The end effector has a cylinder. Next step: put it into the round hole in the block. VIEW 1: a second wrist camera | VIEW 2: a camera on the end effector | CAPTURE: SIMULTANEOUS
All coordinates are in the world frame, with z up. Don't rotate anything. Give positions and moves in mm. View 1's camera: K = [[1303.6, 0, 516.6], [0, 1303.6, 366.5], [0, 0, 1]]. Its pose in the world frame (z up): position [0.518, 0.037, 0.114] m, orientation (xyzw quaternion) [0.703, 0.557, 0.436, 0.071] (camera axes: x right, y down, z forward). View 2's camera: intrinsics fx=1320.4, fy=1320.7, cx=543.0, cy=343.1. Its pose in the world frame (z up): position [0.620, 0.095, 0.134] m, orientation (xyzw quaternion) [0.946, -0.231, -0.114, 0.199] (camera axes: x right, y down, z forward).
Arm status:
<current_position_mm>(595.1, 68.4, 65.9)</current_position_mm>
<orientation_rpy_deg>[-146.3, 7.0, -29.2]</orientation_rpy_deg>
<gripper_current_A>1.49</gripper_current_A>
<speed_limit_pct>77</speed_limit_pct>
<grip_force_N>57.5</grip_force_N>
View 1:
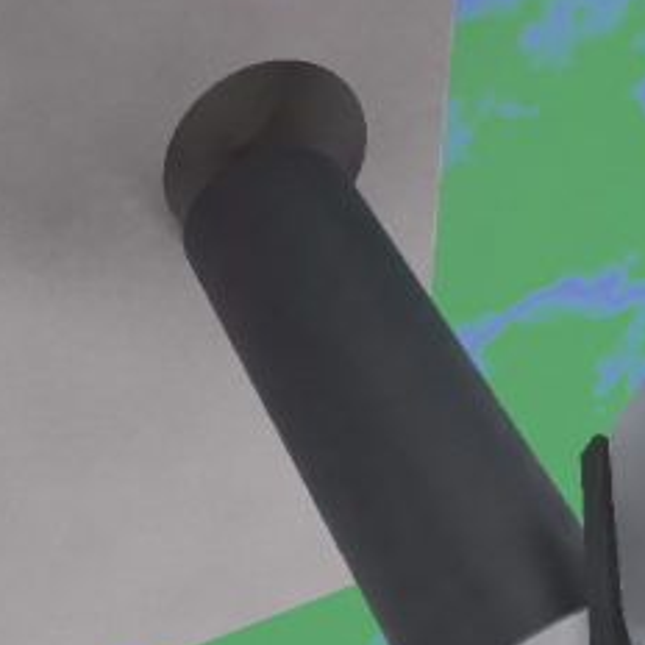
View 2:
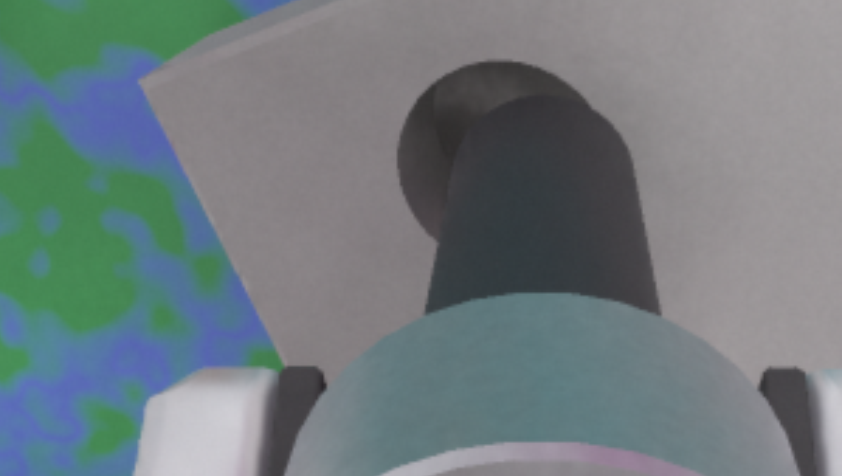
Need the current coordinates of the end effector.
(595.1, 68.4, 65.9)
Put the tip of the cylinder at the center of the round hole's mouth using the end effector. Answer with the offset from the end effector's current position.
(-3.3, 1.9, -1.8)
